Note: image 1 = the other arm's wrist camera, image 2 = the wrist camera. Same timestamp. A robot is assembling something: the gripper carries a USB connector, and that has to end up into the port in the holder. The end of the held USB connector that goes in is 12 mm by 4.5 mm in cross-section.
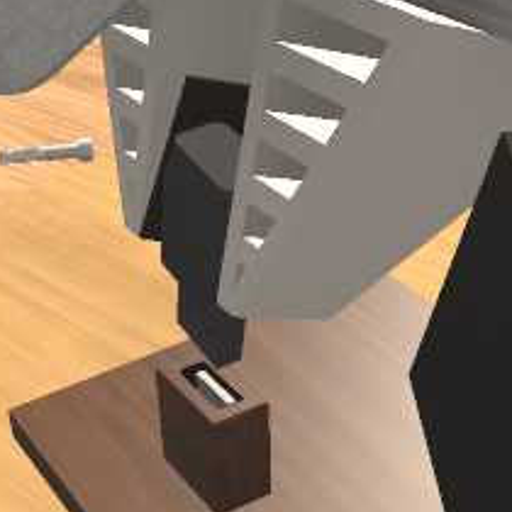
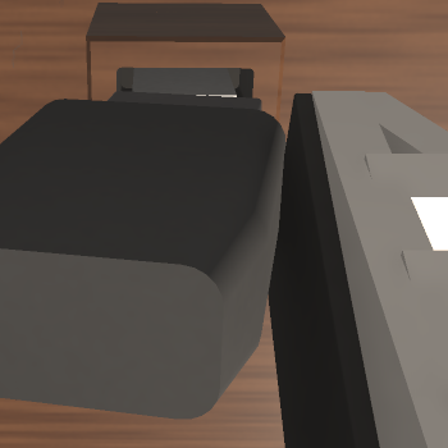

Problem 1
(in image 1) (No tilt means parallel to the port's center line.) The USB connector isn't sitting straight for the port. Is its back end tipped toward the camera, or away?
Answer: Toward
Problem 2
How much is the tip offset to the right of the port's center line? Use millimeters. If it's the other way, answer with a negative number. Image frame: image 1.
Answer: 0
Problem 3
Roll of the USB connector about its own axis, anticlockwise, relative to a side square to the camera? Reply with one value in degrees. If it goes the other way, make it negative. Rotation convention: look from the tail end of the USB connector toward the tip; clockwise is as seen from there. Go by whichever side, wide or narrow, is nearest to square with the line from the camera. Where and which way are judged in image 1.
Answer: 35
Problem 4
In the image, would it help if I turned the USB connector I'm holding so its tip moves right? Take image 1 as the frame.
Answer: Yes
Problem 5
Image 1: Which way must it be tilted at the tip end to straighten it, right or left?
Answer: right
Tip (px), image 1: x=208, y=340
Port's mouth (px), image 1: x=210, y=384
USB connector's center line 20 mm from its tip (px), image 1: x=216, y=239
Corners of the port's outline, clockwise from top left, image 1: x=177, y=370, x=203, y=360, x=245, y=399, x=218, y=410
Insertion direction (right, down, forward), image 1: [0.13, 0.79, 0.60]
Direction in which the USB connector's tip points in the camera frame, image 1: [0.04, 0.67, 0.74]
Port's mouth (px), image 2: x=184, y=94
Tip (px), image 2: x=186, y=121
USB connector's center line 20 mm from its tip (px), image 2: x=133, y=214
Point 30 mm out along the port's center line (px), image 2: x=202, y=225
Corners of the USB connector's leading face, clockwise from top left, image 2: x=114, y=90, x=262, y=97, x=259, y=152, x=115, y=143
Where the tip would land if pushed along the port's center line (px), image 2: x=183, y=94
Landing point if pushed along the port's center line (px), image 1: x=210, y=385
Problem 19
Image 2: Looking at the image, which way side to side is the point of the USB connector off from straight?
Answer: Right
